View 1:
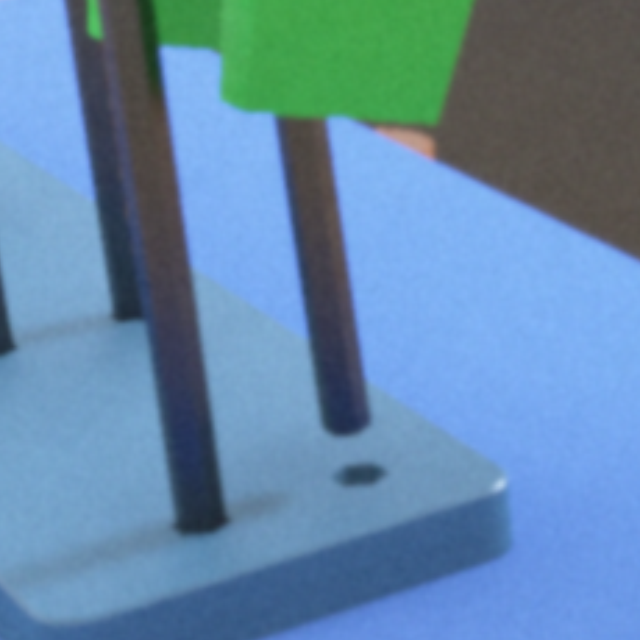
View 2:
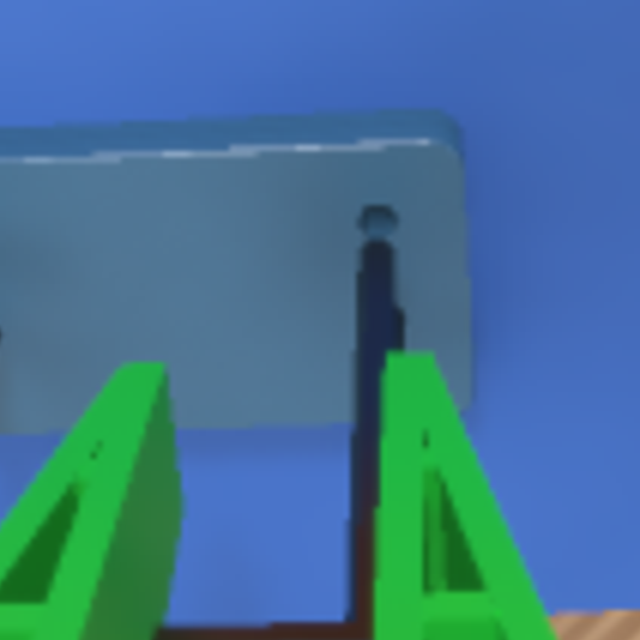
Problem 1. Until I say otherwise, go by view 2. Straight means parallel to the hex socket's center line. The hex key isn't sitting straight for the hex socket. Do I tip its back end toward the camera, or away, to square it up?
Toward
